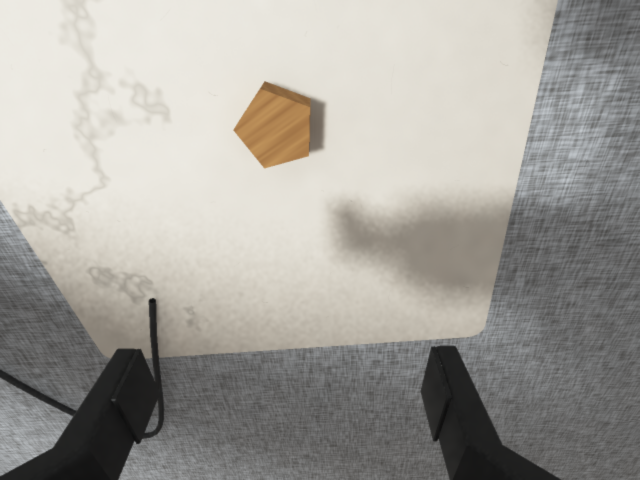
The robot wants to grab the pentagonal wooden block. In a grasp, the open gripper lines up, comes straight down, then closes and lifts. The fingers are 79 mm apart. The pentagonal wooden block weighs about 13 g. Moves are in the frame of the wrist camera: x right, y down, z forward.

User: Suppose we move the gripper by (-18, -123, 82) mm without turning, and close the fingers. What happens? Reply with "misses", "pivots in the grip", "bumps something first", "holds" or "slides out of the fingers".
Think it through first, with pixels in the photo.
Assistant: Open fingertips: (189, 74) and (343, 72)
Their height above the table: 3 mm
Way in: clear.
The fingers overlap it by 15 mm from their tips.
They meet a corner or a slope.
That's too steep for friction to hold.
Answer: slides out of the fingers
